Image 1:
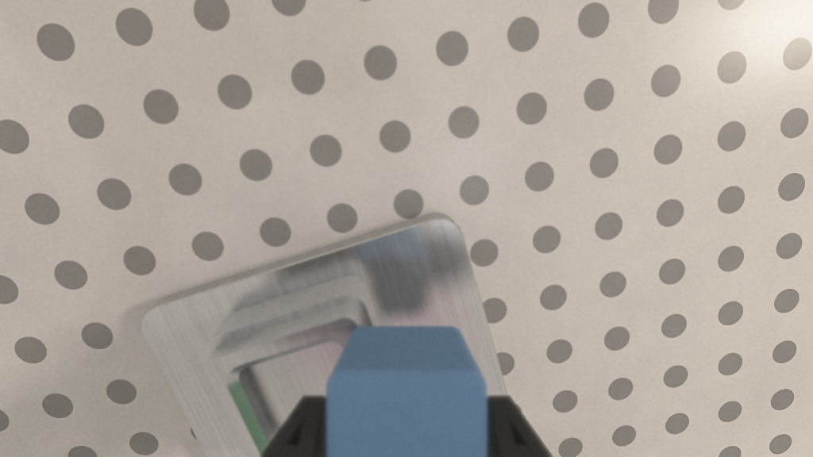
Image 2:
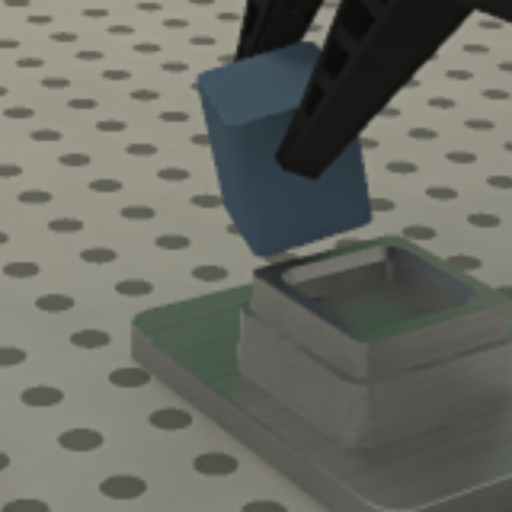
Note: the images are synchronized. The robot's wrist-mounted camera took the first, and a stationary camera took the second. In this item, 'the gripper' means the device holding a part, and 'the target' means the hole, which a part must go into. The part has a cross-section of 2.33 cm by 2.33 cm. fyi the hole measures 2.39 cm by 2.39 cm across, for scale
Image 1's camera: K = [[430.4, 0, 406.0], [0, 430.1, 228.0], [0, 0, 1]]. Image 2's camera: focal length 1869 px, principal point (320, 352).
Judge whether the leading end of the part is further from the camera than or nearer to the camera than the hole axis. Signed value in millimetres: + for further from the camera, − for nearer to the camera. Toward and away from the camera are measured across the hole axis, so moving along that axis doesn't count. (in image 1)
-10.3
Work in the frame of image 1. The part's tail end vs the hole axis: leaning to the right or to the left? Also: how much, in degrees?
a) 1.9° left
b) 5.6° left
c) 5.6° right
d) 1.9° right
b
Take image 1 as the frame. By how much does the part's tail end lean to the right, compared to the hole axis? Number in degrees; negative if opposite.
-5.6
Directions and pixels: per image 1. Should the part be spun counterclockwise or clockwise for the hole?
Counterclockwise
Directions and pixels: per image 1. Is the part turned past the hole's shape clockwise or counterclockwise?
clockwise
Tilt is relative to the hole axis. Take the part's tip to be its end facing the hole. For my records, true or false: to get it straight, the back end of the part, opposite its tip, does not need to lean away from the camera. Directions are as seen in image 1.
False
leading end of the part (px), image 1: (406, 381)
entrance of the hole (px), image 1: (304, 404)
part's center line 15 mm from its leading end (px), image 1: (406, 412)
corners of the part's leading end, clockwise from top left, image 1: (350, 325), (462, 325), (462, 436), (350, 436)
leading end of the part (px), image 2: (297, 212)
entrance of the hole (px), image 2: (380, 285)
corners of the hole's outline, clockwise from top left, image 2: (287, 274), (391, 248), (473, 295), (367, 326)
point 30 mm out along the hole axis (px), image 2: (391, 127)
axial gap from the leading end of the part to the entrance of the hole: 5.6 mm
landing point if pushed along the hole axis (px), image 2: (295, 240)
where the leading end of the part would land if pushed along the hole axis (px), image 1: (404, 366)
